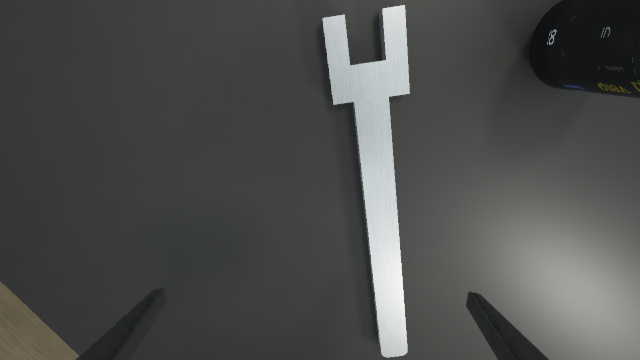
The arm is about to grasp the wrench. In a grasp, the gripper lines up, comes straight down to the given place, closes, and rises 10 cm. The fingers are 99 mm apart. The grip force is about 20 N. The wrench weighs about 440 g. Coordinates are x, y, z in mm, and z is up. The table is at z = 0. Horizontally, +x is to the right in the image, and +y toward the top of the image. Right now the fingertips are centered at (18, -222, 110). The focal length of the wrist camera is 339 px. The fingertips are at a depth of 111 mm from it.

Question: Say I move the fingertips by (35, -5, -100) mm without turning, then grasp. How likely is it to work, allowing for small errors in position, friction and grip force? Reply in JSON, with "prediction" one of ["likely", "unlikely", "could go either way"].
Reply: {"prediction": "could go either way"}

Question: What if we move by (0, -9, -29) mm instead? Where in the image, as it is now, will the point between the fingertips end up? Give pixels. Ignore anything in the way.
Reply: (316, 268)

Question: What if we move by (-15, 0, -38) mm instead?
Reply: (282, 239)
